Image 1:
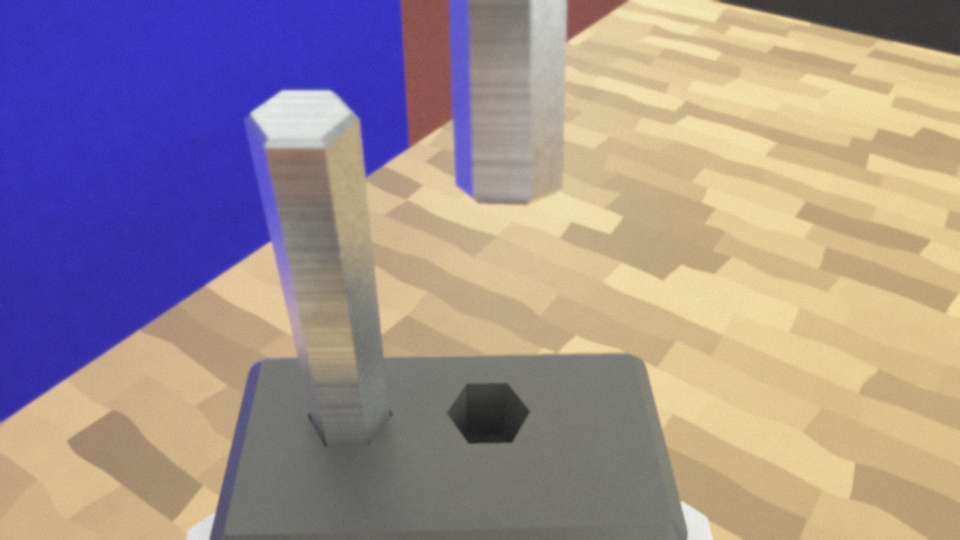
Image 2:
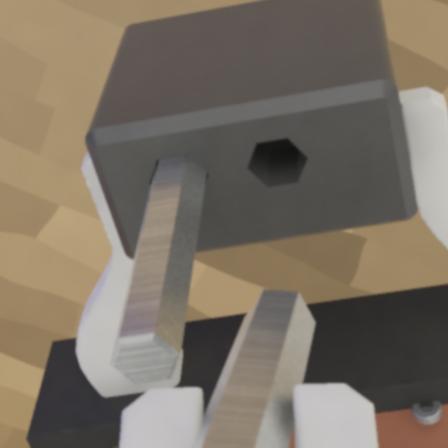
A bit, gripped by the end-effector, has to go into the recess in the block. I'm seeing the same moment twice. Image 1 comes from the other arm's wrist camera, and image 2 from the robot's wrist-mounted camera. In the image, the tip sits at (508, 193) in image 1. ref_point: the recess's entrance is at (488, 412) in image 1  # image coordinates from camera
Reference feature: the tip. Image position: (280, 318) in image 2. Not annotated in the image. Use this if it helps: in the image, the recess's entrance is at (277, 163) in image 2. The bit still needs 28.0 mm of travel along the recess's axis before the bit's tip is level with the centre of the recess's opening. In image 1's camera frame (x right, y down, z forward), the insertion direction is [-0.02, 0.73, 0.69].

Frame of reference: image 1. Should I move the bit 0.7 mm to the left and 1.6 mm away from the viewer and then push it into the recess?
Not yet. Swing the bit's back end 4° to the right and 21° toward the viewer, pivoting on its tip. Roll it 12° anticlockwise, as seen from its back end. Then make that move, and slide it straight in.
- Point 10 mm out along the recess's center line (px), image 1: (491, 344)
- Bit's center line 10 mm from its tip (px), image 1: (507, 44)
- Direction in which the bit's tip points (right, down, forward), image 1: [0.02, 0.93, 0.37]
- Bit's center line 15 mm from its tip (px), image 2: (261, 378)
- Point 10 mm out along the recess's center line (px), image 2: (275, 207)
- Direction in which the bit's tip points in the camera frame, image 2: [0.12, -0.15, 0.98]
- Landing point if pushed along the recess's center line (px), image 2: (283, 172)
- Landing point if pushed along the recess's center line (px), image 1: (494, 426)
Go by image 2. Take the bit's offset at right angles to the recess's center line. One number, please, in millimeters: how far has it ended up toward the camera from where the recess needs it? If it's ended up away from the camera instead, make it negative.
-1.5 mm
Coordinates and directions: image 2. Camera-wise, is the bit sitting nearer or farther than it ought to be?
farther
